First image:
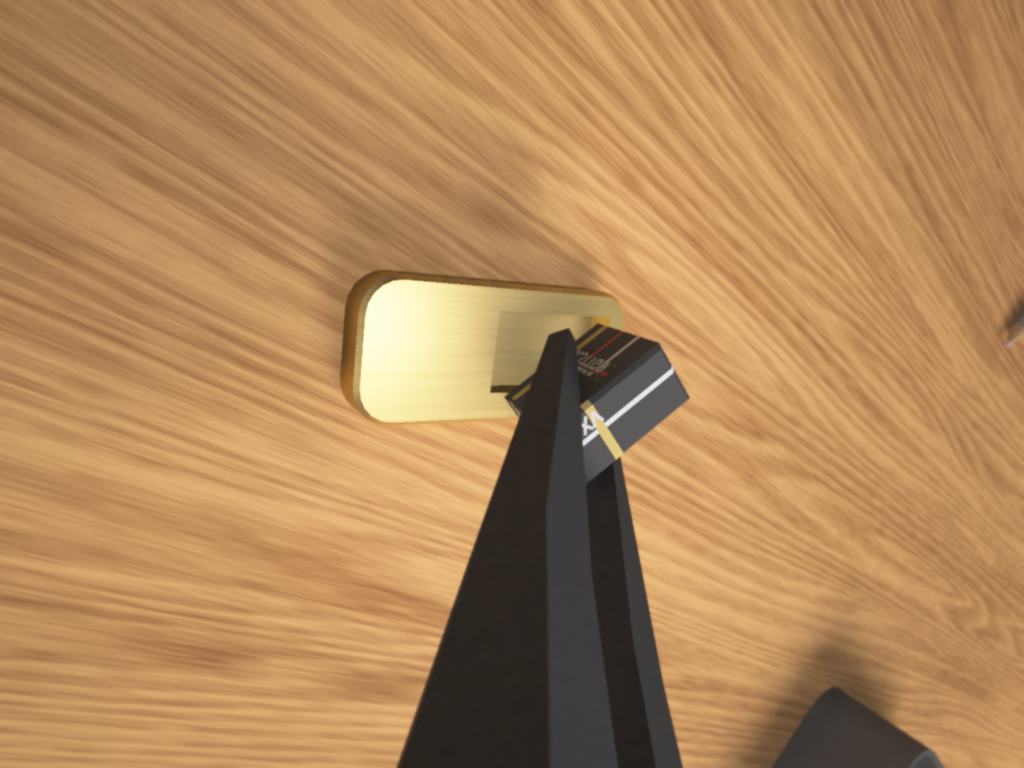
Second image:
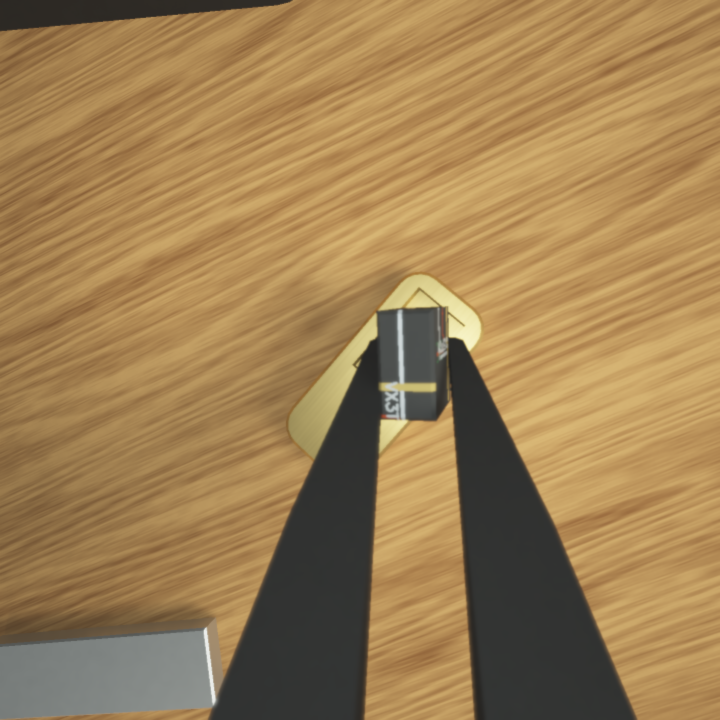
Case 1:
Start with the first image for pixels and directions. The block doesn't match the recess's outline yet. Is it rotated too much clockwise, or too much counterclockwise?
It's rotated too much counterclockwise.

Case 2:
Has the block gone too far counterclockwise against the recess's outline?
Yes

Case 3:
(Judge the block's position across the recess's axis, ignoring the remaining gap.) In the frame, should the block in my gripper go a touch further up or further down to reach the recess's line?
up

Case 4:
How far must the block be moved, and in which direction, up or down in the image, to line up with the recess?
4.9 mm up

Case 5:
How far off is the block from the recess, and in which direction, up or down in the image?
4.9 mm down

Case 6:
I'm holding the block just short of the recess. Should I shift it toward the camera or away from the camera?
I should shift it toward the camera.

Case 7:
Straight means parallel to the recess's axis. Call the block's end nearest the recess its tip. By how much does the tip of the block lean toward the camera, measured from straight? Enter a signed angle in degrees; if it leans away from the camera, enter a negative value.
-12°

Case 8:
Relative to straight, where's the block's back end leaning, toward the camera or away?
It's leaning toward the camera.
